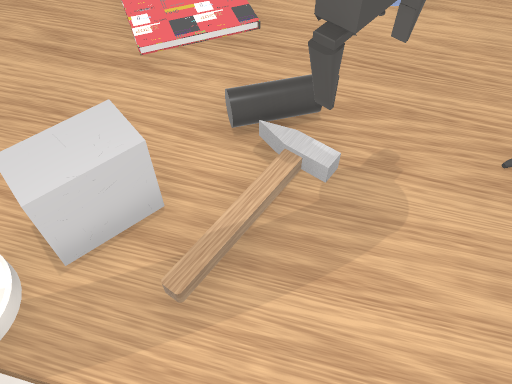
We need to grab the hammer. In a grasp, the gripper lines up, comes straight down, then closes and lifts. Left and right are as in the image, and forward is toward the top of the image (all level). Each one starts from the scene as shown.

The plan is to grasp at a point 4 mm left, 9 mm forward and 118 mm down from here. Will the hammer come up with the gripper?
Yes

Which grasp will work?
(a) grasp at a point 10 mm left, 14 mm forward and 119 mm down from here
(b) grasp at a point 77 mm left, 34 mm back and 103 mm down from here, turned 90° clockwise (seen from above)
(a)

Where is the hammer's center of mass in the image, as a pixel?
(295, 158)
